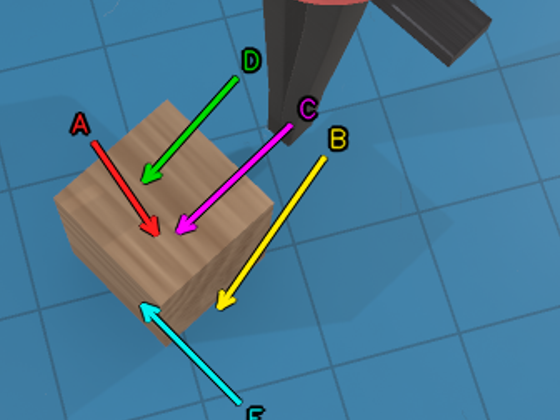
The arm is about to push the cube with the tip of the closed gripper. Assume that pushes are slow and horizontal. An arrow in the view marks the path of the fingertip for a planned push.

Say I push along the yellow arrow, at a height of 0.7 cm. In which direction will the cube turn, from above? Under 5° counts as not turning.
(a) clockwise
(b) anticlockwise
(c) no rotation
a
